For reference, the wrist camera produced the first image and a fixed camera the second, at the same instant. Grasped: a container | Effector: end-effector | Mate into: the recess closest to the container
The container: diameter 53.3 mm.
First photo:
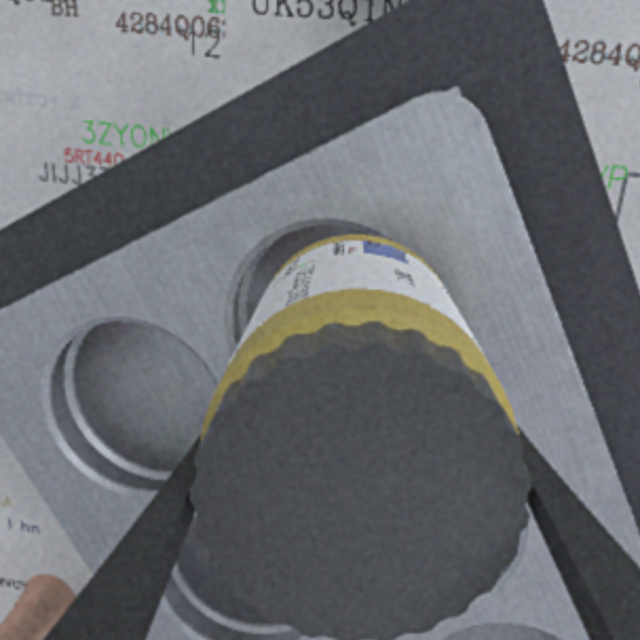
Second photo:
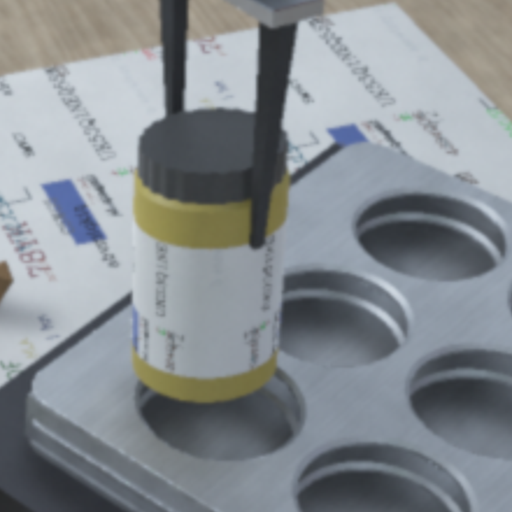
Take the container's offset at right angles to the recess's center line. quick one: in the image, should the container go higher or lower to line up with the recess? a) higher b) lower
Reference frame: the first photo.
b
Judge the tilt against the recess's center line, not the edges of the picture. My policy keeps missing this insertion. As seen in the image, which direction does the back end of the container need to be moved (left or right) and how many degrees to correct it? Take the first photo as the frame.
Left, 10 degrees
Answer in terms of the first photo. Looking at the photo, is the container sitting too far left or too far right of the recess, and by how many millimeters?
Too far right, 9.7 mm
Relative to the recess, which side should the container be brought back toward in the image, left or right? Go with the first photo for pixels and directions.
Left
